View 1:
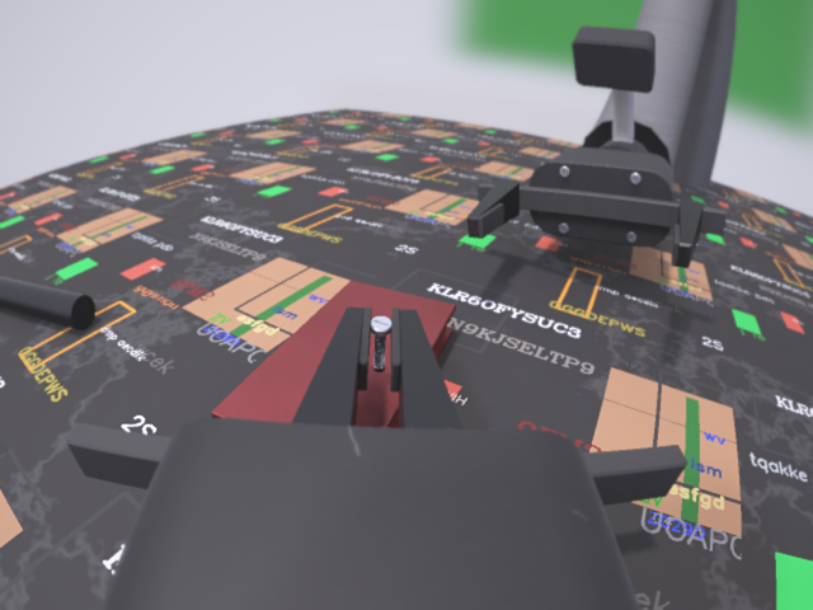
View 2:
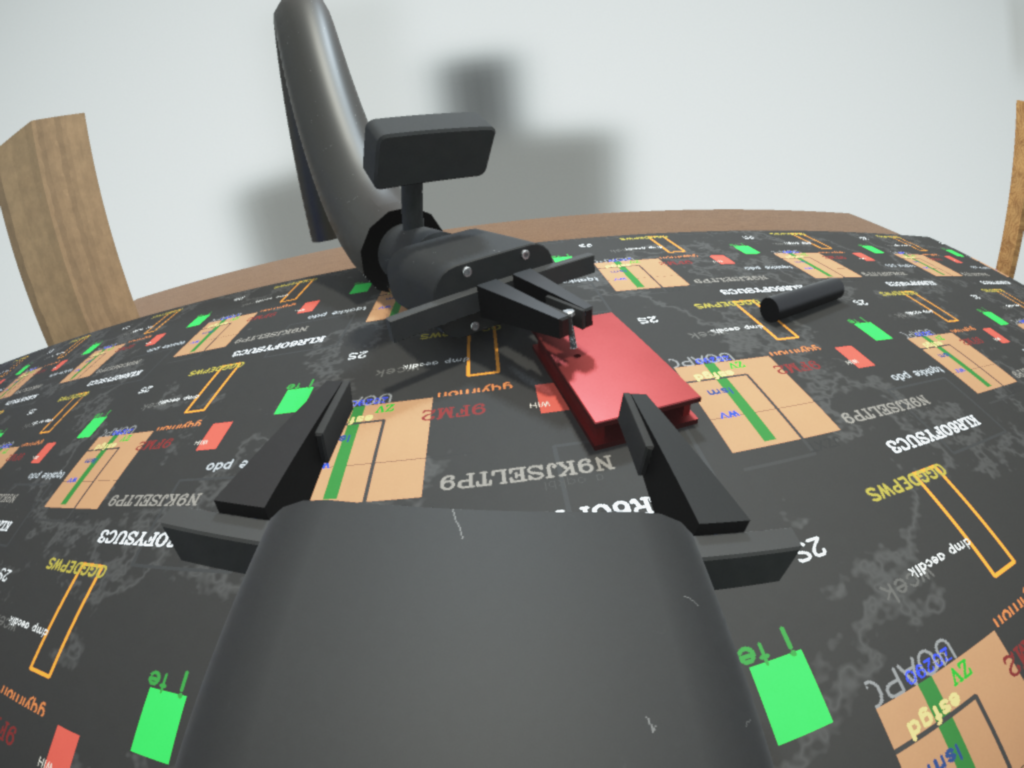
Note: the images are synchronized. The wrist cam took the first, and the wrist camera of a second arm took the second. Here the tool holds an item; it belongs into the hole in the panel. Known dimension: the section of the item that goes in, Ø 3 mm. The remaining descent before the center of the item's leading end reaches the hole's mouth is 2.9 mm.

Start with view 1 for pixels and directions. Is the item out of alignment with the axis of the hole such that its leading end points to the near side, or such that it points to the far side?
Far side
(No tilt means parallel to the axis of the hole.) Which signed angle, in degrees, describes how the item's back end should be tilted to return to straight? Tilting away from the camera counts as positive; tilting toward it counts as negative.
+10.9°
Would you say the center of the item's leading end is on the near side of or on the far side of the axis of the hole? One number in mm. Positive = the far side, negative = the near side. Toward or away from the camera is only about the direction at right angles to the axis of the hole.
-2.2
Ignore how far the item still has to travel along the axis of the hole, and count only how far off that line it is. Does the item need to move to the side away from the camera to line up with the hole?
Yes
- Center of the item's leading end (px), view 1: (379, 365)
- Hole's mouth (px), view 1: (379, 368)
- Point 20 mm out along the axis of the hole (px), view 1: (381, 309)
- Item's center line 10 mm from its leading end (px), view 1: (380, 340)
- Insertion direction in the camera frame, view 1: [-0.06, 0.86, 0.50]
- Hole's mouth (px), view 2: (577, 355)
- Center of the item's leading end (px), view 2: (574, 348)
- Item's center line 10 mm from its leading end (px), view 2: (570, 325)
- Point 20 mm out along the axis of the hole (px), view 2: (575, 312)
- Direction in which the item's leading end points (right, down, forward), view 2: [0.21, 0.90, 0.38]
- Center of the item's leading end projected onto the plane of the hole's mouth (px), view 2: (574, 354)
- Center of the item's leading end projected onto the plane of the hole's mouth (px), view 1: (378, 373)
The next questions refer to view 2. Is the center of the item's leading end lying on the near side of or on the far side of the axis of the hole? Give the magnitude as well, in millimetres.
1.7 mm to the far side
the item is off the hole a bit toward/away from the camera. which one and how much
away, 1.7 mm
